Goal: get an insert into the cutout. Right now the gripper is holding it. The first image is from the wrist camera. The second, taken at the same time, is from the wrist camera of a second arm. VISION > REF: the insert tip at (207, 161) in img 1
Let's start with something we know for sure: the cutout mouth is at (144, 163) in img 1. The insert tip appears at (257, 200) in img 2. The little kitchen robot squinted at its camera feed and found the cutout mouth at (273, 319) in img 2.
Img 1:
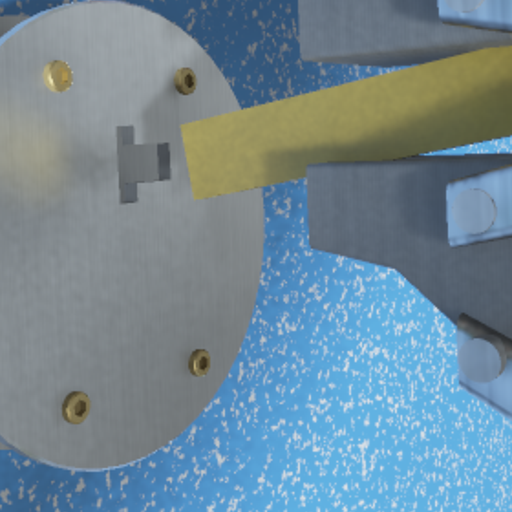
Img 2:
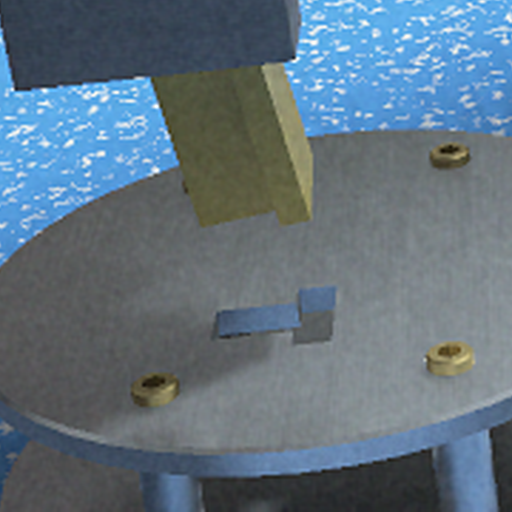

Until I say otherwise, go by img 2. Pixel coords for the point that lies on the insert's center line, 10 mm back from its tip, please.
(225, 105)
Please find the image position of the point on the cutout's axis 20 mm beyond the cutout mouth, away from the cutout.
(243, 110)
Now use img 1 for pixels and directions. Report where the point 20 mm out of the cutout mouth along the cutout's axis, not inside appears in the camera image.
(258, 159)
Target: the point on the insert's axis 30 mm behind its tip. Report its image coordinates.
(414, 114)
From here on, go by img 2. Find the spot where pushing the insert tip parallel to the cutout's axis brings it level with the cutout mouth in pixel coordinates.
(274, 318)
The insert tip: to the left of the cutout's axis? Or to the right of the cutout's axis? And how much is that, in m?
right, 0.0001 m
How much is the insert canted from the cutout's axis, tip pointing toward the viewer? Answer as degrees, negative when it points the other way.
-8
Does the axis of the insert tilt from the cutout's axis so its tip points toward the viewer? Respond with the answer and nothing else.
no
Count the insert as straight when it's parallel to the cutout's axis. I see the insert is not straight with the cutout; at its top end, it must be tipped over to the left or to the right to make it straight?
It must be tipped to the right.
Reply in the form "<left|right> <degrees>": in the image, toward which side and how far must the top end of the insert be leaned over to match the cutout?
right 9
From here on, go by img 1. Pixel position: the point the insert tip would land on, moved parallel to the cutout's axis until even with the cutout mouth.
(144, 163)
